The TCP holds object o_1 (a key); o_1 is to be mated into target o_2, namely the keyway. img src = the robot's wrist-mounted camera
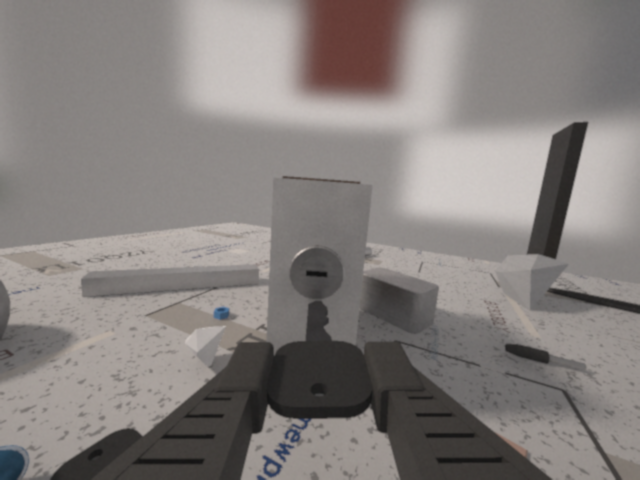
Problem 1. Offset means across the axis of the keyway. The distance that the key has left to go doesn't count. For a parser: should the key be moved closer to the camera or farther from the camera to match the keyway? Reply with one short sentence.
It should be moved closer to the camera.

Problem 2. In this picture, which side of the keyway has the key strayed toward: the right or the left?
It has strayed toward the right.

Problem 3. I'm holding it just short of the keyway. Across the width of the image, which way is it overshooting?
To the right.

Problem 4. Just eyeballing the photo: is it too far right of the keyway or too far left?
It's too far right.

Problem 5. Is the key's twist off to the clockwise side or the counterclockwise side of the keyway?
counterclockwise

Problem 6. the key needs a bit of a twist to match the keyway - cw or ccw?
cw
